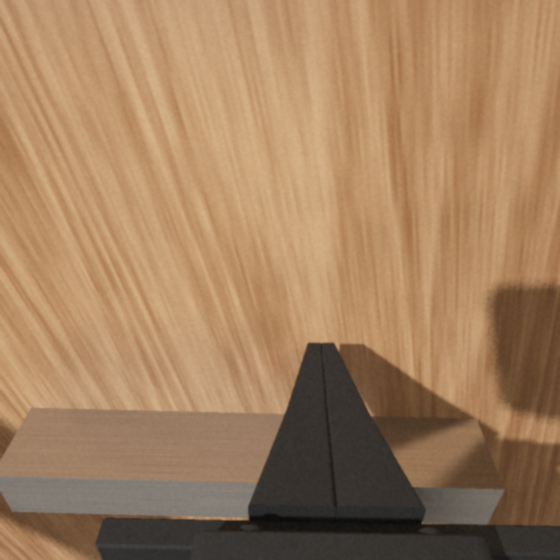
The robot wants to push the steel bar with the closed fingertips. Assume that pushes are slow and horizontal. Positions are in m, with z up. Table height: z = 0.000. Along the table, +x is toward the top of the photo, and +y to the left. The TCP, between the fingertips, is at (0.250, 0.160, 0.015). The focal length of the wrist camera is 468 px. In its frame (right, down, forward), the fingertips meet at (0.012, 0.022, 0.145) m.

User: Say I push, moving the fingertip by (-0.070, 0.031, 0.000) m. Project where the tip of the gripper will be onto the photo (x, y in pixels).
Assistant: (232, 480)

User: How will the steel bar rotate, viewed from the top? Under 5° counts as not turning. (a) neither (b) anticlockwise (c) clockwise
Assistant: a
